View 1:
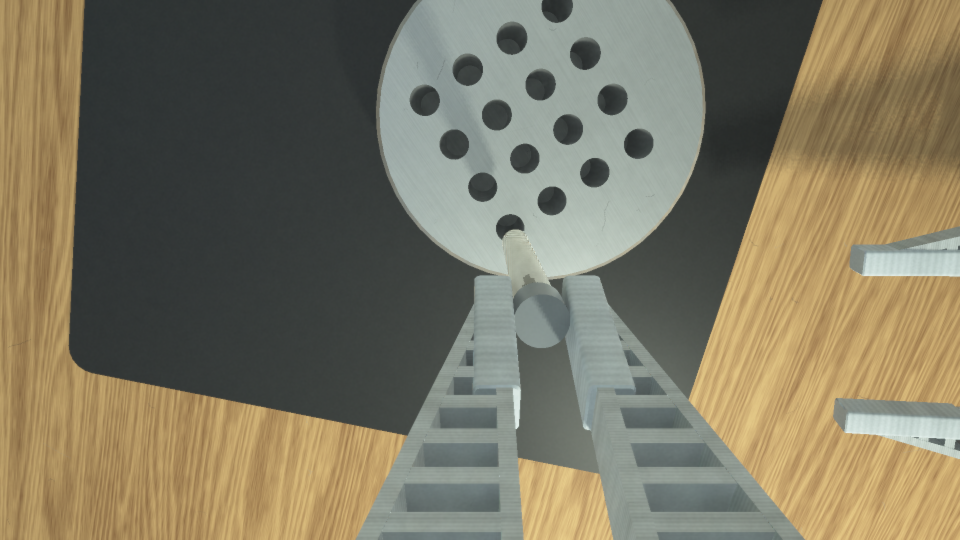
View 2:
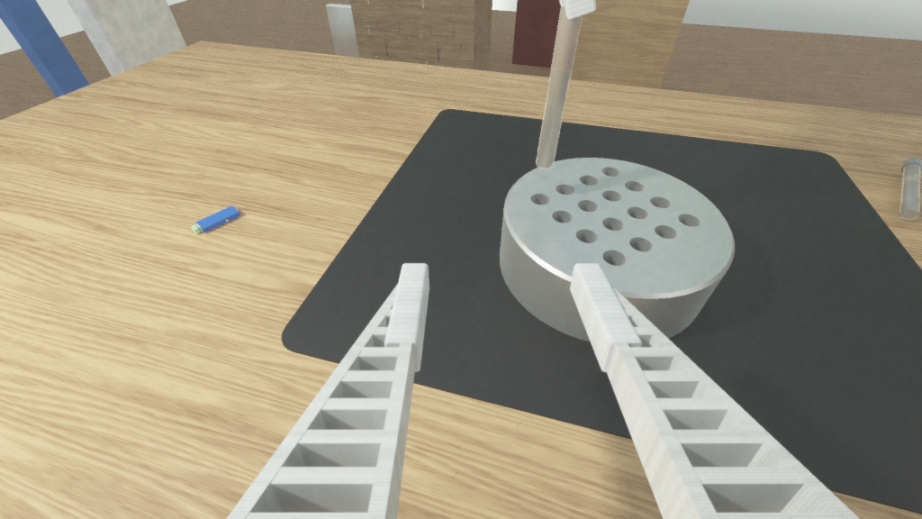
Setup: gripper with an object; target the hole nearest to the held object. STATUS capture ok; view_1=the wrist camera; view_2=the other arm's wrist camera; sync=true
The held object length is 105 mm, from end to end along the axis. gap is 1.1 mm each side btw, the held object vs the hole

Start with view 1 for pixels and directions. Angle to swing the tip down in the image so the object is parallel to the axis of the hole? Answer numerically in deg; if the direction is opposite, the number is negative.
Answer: -1
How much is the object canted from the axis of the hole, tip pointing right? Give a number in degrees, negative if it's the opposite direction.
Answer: 0
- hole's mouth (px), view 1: (510, 228)
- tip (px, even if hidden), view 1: (515, 242)
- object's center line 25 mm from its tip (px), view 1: (519, 254)
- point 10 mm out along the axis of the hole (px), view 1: (511, 232)
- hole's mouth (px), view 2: (540, 199)
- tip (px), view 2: (544, 165)
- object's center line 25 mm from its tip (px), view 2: (550, 129)
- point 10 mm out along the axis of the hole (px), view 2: (542, 187)
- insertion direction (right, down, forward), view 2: [0.00, 0.72, 0.70]
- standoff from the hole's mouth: 2.7 cm
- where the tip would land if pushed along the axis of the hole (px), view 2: (538, 199)
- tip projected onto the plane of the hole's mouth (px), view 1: (512, 231)
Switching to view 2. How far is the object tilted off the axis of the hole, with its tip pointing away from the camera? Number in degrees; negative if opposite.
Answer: 0
